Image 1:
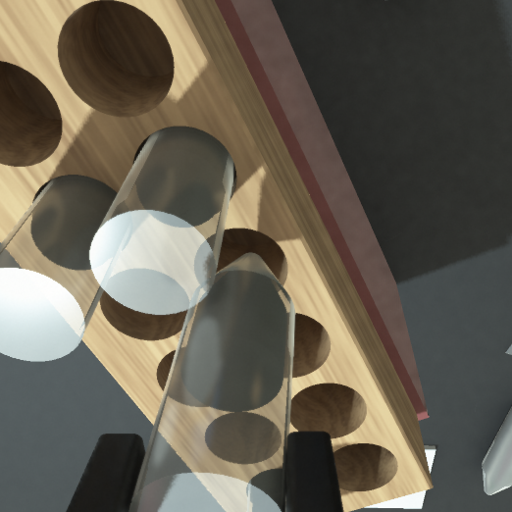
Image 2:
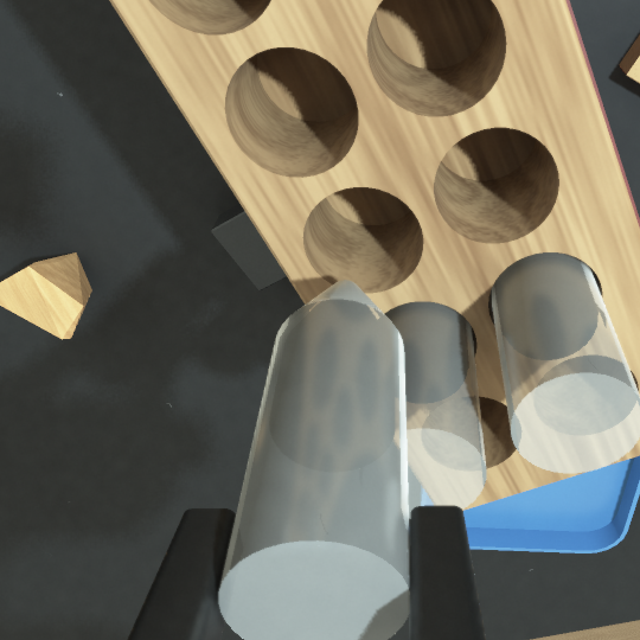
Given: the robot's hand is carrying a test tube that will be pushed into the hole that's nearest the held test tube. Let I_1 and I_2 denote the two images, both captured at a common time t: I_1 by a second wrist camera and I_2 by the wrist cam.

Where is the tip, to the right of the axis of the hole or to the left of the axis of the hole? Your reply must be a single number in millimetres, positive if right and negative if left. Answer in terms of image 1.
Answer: 2.7
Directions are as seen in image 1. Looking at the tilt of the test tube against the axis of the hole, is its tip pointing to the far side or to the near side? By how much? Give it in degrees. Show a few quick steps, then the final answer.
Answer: Tip at [251, 262]
50 mm back along its center line: [229, 390]
If it were straight, that would be at [237, 390]
The difference has a component of 1.0 px to the far side
At about 3.42 px/mm, that's 1.0 / 3.42 = 0.3 mm
Its tail end leans asin(0.3 / 50) = 0° that way
=> 0°
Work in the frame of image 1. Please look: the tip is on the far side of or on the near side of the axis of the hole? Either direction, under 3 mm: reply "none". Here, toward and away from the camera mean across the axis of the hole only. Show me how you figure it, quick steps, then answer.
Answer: Image 1: tip at [251, 262], hole at [241, 268]
Image 2: tip at [345, 292], hole at [363, 242]
Let g be the gap along the axis, d the offset away from image 1's camera, and s the offset to the right in image 1
s ≈ 2.7 mm
In image 1 it looks -2.1 mm out along the axis: 0.55 g + 0.83 d - 0.01 s = -2.1
In image 2 it looks 11.8 mm out along the axis: 0.48 g - 0.88 d + 0.01 s = 11.8
Solving: g = 9.0 mm, d = -8.5 mm
=> near side
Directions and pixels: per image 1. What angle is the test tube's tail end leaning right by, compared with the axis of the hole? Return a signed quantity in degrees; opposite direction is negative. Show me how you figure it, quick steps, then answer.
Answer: Tip at [251, 262]
50 mm back along its center line: [229, 390]
If it were straight, that would be at [237, 390]
The difference has a component of 7.7 px left
At about 4.73 px/mm, that's 7.7 / 4.73 = 1.6 mm
Its tail end leans asin(1.6 / 50) = 2° that way, so its tip points right
=> -2
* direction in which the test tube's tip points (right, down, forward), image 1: [0.03, -0.55, 0.84]
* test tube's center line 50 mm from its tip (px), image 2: [331, 444]
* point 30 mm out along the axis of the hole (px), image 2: [354, 313]
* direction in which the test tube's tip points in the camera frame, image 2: [-0.04, -0.55, 0.84]
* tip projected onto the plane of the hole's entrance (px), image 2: [348, 272]
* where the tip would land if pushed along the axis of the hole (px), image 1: [253, 245]
